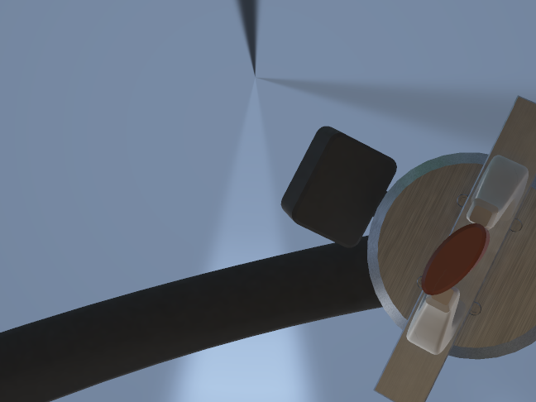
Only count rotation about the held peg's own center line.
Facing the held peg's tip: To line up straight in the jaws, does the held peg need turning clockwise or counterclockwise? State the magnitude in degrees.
Counterclockwise, 14°
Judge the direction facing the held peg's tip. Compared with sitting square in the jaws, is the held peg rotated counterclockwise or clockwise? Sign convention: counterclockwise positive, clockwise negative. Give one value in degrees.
-14
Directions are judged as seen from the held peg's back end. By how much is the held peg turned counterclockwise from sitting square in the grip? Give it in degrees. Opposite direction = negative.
+14
